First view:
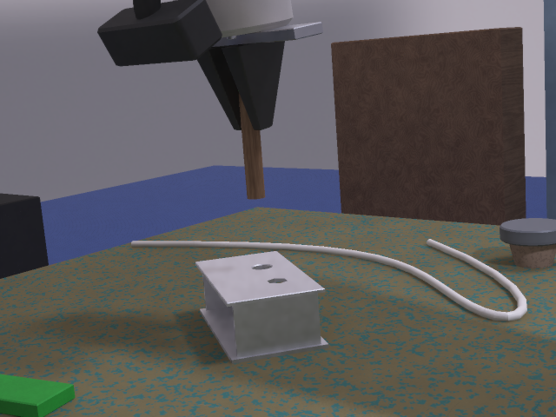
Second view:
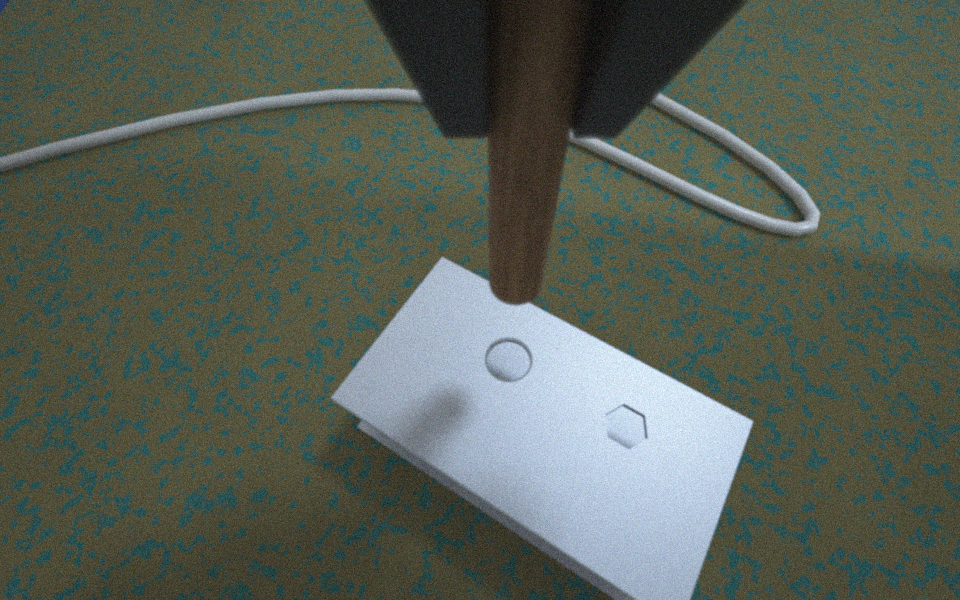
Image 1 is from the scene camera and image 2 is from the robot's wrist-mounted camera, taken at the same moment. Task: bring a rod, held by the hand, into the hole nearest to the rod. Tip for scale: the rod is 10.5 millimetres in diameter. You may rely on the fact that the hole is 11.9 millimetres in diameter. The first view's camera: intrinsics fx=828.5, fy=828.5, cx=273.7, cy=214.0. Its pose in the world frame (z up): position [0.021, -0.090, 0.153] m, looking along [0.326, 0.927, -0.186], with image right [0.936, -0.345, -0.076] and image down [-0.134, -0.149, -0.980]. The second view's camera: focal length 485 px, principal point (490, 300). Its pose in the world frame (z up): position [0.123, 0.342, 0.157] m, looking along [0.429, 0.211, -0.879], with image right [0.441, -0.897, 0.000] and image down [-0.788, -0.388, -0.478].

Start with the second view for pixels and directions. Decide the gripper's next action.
It's lined up and straight, so push it straight in.
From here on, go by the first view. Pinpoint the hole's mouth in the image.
(261, 266)
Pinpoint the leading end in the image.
(256, 197)
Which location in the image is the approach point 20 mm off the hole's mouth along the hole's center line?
(259, 233)
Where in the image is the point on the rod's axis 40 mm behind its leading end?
(250, 128)
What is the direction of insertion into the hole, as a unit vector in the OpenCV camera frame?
[0.08, 0.98, 0.19]
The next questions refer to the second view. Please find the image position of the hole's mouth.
(508, 359)
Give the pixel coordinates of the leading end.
(515, 281)
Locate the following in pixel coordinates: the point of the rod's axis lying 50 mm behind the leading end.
(536, 44)
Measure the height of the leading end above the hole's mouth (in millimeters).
41.3 mm
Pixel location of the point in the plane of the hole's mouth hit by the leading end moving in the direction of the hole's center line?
(508, 359)
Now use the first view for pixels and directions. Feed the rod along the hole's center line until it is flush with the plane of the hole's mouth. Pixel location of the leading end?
(261, 266)
